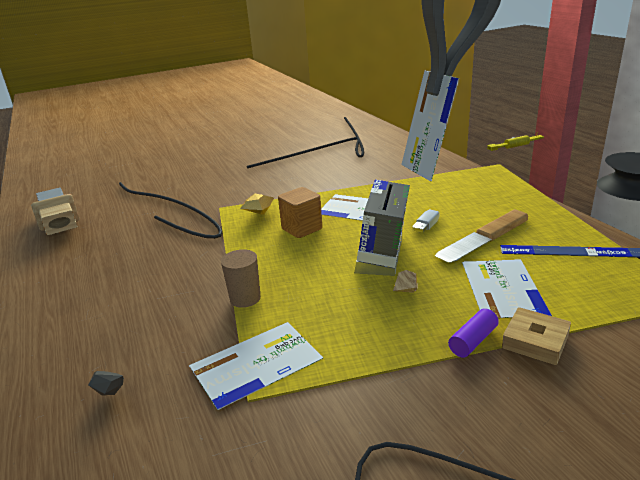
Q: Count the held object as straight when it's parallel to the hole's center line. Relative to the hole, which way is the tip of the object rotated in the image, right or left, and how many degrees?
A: Left, 4 degrees

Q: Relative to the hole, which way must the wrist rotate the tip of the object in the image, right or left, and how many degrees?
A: Right, 4 degrees

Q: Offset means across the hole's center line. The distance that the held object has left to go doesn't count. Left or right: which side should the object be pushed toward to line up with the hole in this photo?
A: left

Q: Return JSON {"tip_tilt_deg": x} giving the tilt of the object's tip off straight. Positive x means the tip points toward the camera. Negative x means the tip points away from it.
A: {"tip_tilt_deg": 12}

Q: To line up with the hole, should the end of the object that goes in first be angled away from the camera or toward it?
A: away

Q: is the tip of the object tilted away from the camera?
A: no
